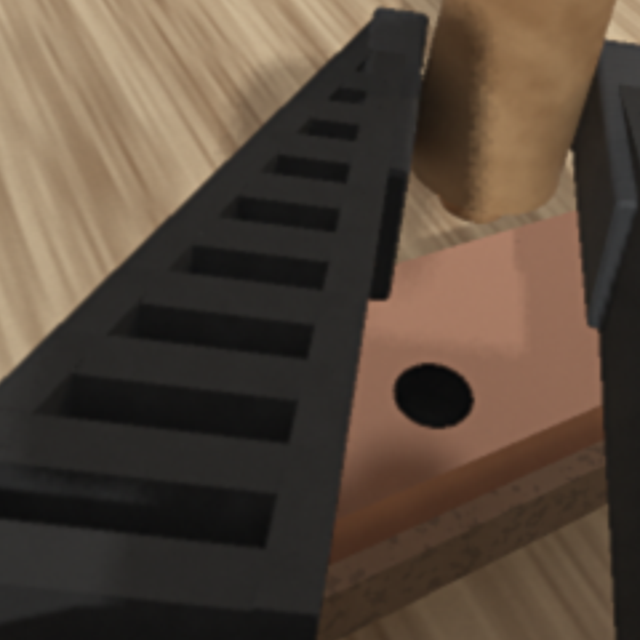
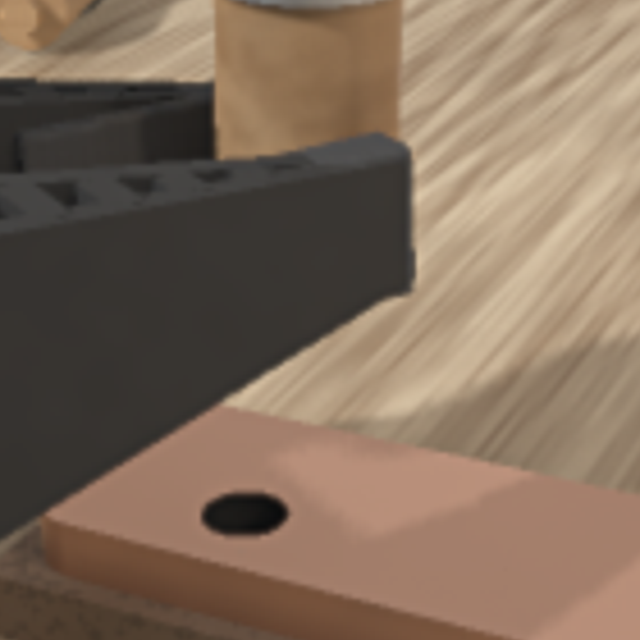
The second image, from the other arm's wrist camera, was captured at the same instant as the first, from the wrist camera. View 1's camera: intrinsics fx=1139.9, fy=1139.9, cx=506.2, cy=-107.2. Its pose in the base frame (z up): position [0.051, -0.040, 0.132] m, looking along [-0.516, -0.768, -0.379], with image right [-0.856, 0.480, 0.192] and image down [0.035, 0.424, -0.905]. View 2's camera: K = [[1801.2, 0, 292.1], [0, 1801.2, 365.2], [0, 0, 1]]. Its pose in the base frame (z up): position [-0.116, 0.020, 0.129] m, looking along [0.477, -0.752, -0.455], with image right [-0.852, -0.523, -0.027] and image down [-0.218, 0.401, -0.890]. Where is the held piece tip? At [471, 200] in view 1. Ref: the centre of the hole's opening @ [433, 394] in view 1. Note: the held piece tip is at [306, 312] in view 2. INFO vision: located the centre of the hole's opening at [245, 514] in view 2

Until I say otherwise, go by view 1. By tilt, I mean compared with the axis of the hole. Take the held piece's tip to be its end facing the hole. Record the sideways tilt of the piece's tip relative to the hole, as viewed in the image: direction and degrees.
Left, 2.6°
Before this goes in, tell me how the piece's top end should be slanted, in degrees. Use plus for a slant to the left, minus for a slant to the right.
+2.6°
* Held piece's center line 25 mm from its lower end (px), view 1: [519, 32]
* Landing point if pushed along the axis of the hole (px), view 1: [439, 343]
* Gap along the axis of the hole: 24.1 mm
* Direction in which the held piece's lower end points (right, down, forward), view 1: [-0.24, 0.90, 0.37]
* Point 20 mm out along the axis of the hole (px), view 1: [461, 273]
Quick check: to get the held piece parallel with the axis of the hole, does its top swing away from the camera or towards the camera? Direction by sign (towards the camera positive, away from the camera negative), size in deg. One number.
+0.8
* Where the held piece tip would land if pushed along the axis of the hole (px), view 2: [311, 494]
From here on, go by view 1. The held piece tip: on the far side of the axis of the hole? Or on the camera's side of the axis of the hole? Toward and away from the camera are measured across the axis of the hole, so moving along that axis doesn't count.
Far side
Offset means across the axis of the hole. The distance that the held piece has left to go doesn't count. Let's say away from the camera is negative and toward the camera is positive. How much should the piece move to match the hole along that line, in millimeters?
+8.8 mm
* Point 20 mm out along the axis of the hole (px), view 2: [238, 362]
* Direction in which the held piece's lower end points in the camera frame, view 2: [0.00, 0.87, 0.49]
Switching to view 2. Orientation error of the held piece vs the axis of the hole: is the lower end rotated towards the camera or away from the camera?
Away
